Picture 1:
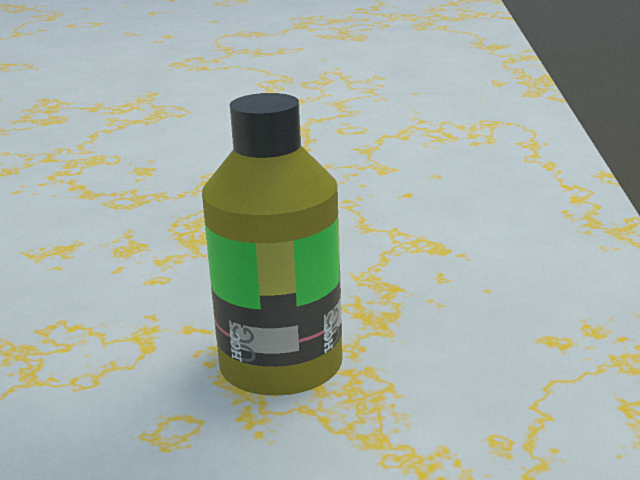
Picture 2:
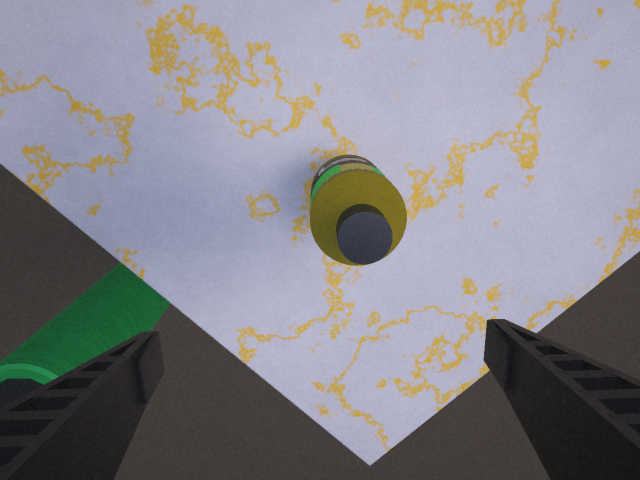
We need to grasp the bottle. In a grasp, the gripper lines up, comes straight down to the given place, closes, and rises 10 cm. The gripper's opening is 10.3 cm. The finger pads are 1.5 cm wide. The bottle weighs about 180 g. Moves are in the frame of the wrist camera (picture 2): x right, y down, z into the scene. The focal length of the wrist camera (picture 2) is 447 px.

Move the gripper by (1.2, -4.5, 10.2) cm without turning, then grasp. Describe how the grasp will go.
It's held firmly, and lifts cleanly.

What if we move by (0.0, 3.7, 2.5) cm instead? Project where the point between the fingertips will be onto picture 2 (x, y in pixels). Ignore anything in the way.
(323, 428)

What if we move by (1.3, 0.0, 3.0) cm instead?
(357, 326)

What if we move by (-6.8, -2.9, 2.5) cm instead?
(142, 252)

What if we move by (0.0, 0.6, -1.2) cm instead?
(323, 378)

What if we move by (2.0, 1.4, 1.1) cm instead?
(381, 379)

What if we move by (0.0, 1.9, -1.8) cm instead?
(324, 429)

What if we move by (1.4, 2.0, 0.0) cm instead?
(366, 407)

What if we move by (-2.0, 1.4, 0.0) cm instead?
(260, 390)
